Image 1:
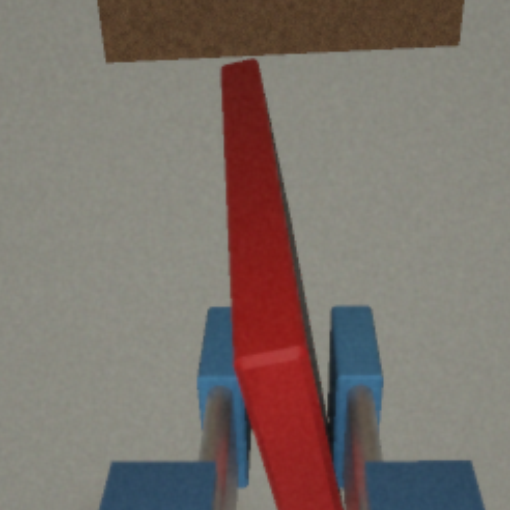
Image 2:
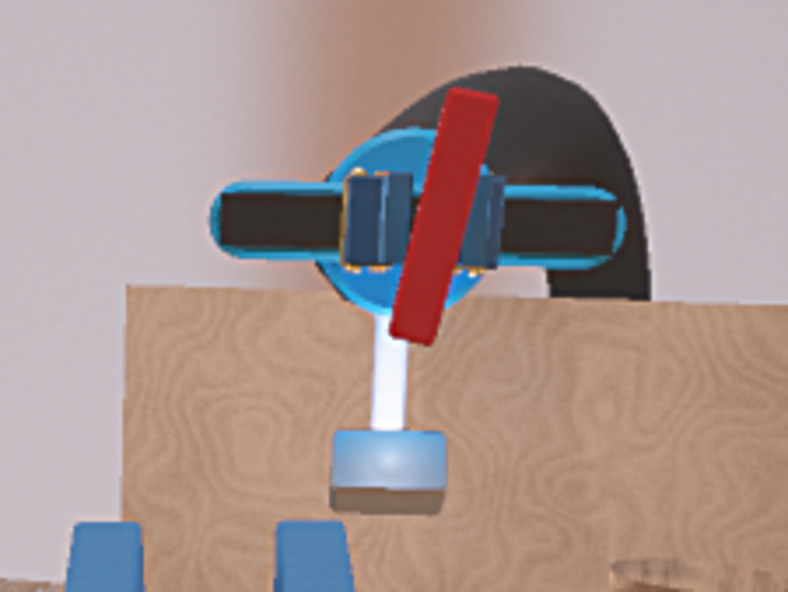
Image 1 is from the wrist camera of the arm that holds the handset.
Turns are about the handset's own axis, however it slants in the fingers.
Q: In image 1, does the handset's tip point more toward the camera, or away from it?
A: Away

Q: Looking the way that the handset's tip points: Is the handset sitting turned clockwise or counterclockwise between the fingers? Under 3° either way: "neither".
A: Counterclockwise

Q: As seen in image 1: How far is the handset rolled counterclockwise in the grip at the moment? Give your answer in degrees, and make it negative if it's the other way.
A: 10

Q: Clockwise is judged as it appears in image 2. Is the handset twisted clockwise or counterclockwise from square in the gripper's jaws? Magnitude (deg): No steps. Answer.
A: Clockwise, 10°
